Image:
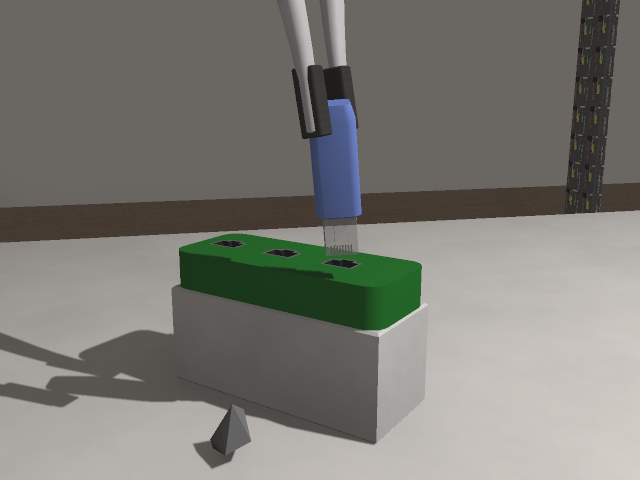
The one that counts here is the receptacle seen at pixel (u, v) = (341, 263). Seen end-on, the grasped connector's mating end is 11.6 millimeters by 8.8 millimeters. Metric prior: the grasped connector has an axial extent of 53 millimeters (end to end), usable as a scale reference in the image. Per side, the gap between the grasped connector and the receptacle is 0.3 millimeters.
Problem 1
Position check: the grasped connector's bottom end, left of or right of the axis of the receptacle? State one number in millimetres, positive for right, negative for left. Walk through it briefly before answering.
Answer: Leading end at (342, 252), receptacle at (341, 263)
Gap along the axis ≈ 9.9 mm
Pushed straight in, it lands at (341, 278)
Its miss has a component of 0.9 px right
Scale that way ≈ 2.68 px/mm
Offset = 0.9 / 2.68 = 0.3 mm
So: 0.3
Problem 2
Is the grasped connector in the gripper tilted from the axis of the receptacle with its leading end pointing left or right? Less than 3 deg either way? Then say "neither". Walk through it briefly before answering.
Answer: Leading end at (342, 252)
50 mm back along its center line: (331, 112)
If it were straight, that would be at (343, 109)
The difference has a component of 12.0 px left
At about 2.99 px/mm, that's 12.0 / 2.99 = 4.0 mm
Its top leans asin(4.0 / 50) = 5° that way, so its leading end points right
So: right
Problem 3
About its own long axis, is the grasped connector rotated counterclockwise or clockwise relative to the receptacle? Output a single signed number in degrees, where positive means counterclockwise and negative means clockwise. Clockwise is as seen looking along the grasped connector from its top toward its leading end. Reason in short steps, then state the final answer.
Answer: Across its leading end, its midline runs from (325, 253) to (358, 251)
Matched to the receptacle, that would run from (328, 249) to (356, 254)
So it's rolled about 31° counterclockwise
So: 31
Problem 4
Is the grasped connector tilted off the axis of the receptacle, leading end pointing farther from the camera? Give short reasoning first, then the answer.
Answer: If it were straight, the grasped connector would be seen about 76° from end-on
It's seen about 67° from end-on
Its top leans 76 - 67 = 9° closer to the camera, so its leading end points farther from the camera
So: yes
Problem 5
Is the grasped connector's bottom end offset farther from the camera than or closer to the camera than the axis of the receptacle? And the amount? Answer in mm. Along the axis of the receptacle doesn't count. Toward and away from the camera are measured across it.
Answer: 20.1 mm closer
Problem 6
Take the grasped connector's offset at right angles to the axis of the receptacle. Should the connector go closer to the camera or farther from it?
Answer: Farther
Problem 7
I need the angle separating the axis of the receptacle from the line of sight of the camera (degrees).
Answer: 75
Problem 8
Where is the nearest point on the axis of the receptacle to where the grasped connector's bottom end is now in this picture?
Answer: (341, 238)
